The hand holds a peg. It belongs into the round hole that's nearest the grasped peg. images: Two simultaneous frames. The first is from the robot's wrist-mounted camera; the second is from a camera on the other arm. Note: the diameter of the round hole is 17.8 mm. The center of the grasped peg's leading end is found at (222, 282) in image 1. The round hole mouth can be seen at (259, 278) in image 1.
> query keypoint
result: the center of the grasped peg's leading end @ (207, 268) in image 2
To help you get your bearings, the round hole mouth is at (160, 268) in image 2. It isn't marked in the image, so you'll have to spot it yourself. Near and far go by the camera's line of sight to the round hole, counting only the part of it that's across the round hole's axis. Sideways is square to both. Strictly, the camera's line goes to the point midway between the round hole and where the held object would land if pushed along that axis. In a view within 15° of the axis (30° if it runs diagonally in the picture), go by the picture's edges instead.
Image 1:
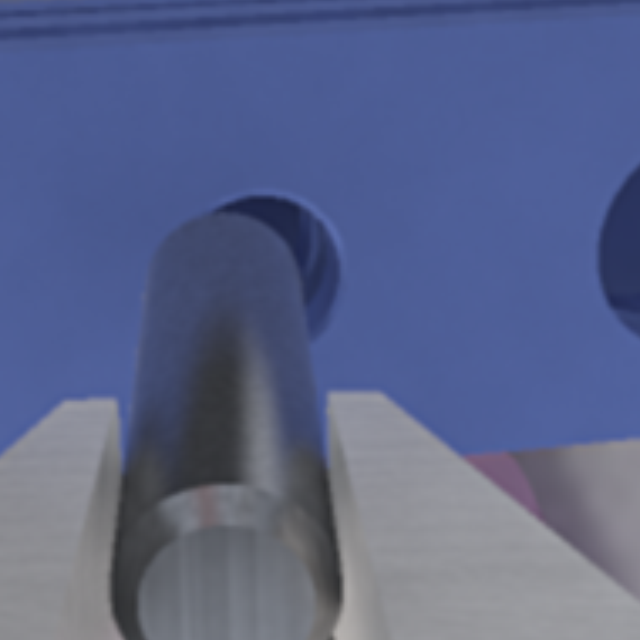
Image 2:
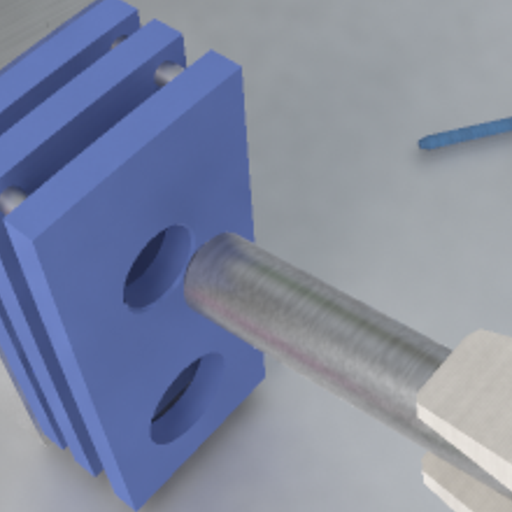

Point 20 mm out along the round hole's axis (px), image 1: (298, 338)
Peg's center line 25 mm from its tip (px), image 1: (223, 368)
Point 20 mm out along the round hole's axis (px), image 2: (241, 326)
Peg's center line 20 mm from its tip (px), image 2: (293, 317)
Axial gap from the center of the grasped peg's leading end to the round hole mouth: 9.7 mm
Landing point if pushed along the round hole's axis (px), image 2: (167, 240)
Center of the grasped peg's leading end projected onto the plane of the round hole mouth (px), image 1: (207, 255)
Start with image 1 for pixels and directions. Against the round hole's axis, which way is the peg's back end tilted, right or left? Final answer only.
Left
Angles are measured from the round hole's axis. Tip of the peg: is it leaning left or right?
Right.
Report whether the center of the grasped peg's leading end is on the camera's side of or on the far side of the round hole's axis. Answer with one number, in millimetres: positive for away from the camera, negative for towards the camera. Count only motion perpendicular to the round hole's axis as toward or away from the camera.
-5.2
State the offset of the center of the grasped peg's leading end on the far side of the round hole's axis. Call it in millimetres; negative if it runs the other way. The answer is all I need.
-5.2
